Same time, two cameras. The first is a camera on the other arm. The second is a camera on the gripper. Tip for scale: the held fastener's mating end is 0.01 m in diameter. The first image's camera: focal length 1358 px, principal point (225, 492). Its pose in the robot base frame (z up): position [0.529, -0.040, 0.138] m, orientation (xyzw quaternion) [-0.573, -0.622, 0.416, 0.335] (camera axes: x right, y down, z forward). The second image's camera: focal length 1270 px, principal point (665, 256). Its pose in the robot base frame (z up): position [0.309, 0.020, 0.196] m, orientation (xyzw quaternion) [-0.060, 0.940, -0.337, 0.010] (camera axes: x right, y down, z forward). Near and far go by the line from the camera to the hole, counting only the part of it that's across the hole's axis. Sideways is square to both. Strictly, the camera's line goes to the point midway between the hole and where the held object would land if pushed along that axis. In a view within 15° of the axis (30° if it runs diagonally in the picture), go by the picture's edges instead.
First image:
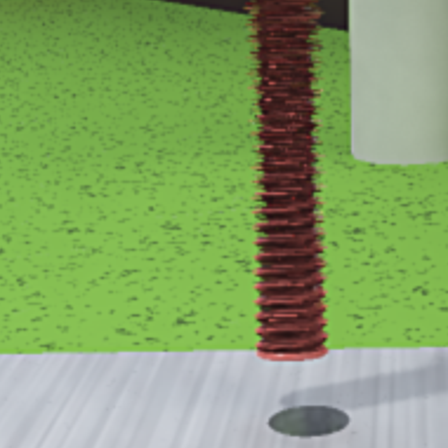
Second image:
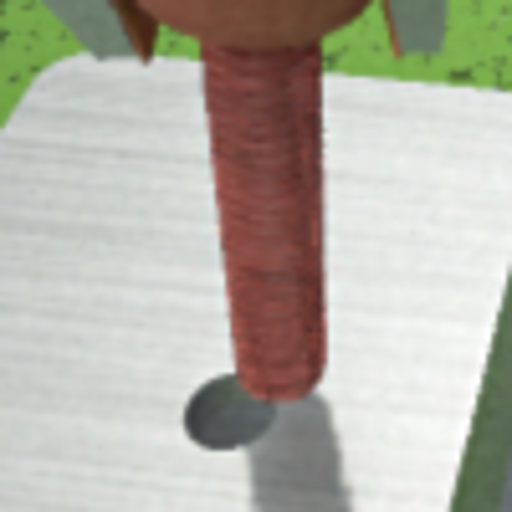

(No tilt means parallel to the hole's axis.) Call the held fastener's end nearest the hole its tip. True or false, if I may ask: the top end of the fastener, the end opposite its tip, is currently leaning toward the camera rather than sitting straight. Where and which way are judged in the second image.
True
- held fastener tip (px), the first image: (292, 355)
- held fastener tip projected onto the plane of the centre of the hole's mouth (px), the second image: (293, 399)
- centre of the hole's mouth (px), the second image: (230, 410)
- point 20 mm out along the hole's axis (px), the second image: (183, 305)
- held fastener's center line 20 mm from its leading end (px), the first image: (288, 202)
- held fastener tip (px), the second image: (281, 367)
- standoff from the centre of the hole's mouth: 7 mm
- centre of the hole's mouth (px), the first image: (309, 420)
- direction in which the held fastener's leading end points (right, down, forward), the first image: [0.04, 0.96, 0.26]
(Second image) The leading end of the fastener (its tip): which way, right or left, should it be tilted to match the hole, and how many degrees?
Right, 8°
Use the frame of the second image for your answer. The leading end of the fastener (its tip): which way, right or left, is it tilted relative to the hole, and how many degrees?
Left, 8°
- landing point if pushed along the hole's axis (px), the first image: (294, 401)
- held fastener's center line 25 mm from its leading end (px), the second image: (272, 228)
